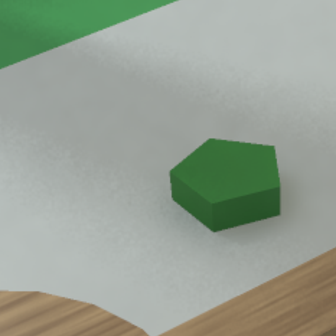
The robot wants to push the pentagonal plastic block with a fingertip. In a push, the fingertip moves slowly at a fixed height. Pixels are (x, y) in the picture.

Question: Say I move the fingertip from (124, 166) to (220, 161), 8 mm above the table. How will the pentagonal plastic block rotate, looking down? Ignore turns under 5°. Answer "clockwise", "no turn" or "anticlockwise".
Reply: clockwise
